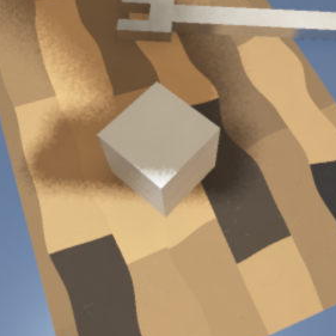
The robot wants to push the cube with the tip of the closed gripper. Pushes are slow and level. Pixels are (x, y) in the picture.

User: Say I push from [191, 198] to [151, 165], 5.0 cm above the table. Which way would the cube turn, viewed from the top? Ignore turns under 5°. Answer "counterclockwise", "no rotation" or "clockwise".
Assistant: clockwise
